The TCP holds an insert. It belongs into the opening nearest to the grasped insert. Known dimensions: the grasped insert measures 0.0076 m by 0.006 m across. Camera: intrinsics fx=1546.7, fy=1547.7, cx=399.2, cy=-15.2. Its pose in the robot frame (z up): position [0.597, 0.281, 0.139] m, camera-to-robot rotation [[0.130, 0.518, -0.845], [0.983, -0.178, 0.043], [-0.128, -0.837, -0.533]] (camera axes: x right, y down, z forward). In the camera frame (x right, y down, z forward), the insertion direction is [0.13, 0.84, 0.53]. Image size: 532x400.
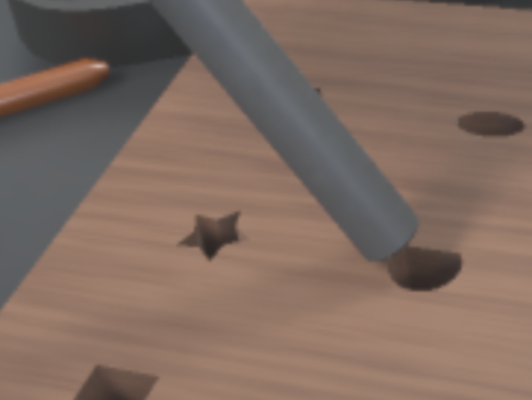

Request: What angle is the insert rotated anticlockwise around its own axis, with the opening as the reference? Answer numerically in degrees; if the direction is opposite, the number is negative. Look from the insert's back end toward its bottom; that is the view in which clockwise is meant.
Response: 0
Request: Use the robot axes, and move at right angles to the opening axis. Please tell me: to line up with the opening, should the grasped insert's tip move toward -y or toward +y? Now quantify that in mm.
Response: +y, 2.9 mm
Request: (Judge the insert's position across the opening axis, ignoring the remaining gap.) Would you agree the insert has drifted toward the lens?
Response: No
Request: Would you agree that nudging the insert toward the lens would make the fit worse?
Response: No
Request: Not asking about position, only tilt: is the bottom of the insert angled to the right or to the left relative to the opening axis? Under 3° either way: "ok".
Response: right
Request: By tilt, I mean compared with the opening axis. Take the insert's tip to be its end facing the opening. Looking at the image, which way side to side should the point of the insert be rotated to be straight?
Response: Left
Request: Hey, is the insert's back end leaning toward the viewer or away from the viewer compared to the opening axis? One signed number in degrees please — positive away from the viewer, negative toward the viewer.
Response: 14
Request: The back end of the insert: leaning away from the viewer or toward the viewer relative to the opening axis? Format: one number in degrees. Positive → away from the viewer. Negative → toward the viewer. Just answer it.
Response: 14
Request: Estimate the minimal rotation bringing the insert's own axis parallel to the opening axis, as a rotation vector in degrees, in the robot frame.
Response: [-27, 13, 0]
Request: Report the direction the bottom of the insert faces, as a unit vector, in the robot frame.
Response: [0.22, 0.45, -0.86]
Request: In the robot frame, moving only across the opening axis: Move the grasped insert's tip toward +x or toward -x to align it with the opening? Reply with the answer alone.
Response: +x
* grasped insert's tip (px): (393, 239)
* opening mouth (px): (425, 265)
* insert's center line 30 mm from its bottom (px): (228, 39)
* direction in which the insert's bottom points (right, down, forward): [0.58, 0.76, 0.29]
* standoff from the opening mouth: 2.7 mm
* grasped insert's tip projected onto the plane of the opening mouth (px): (397, 258)
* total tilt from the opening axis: 30°
